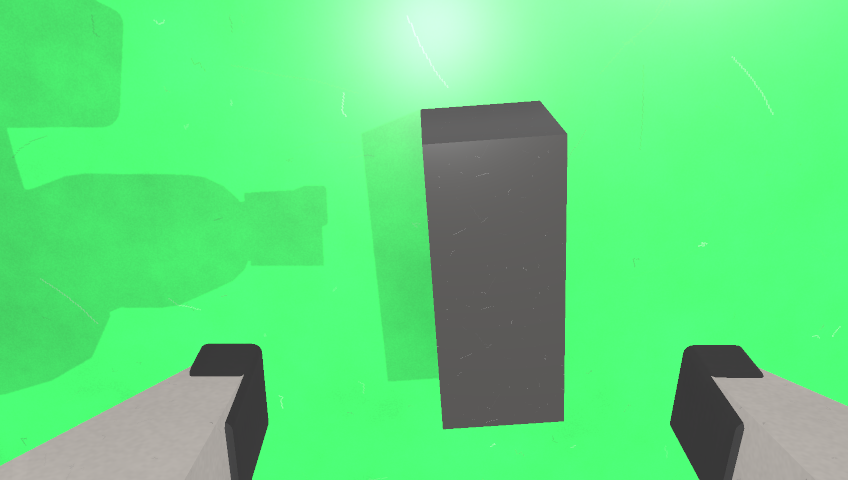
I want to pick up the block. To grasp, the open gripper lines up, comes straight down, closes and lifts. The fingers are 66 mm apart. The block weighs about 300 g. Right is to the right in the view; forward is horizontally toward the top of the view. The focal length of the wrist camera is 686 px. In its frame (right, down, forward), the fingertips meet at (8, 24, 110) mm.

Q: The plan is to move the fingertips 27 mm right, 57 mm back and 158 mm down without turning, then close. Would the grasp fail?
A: No.
